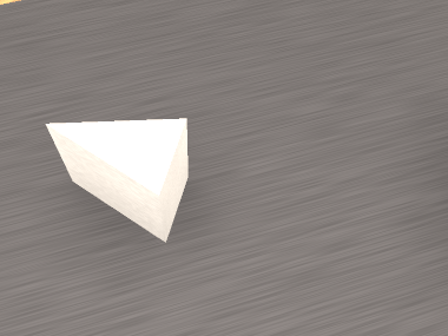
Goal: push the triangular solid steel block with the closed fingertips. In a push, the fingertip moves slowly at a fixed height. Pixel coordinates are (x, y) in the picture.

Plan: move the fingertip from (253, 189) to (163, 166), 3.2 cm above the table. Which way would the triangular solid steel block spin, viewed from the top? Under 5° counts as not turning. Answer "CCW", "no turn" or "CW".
no turn
